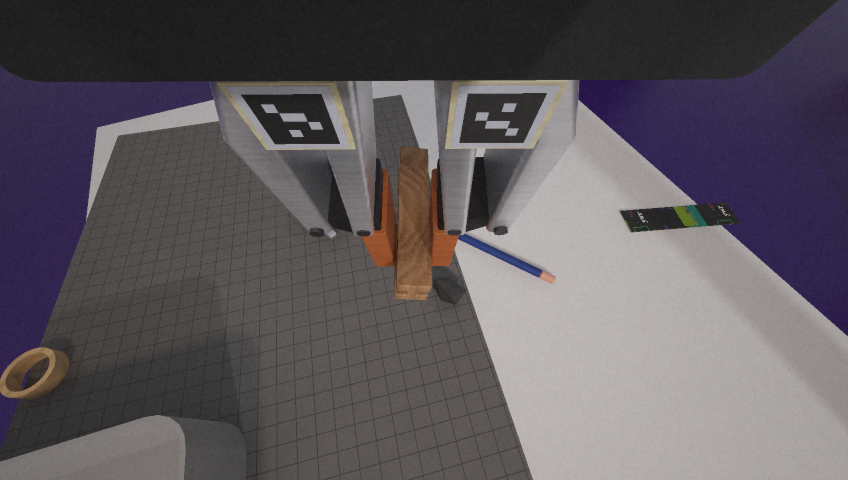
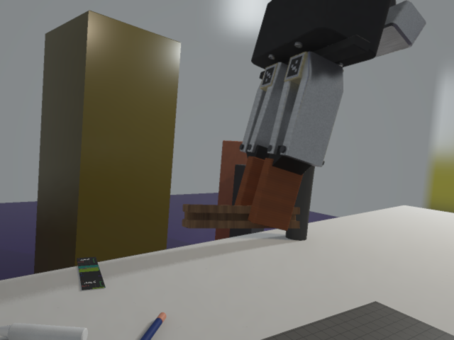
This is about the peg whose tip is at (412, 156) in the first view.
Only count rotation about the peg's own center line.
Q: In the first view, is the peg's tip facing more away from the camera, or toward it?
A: Away
